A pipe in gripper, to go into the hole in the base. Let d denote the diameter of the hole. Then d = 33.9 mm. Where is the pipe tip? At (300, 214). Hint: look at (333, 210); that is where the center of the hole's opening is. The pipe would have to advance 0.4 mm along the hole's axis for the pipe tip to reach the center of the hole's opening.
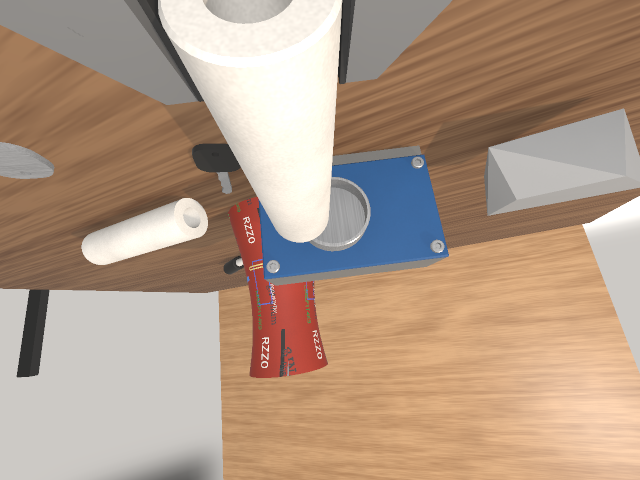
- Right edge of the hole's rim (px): (367, 206)
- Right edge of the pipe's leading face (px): (328, 212)
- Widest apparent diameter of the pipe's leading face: 57 px
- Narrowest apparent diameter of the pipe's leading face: 53 px
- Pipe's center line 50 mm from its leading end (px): (289, 165)
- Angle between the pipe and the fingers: 1°
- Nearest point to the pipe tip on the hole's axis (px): (333, 210)
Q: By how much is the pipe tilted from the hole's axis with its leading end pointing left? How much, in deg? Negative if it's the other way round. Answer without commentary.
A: +1
